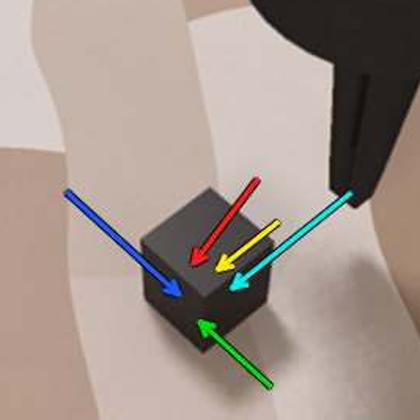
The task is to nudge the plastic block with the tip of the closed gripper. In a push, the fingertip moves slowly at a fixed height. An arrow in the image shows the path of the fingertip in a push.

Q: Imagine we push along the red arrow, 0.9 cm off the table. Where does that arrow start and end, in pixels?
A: From [256, 180] to [193, 263]

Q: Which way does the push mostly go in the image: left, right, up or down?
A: down

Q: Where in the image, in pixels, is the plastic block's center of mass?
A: [206, 271]

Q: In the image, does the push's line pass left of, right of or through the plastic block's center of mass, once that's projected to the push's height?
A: Left of it

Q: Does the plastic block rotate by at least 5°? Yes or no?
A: Yes
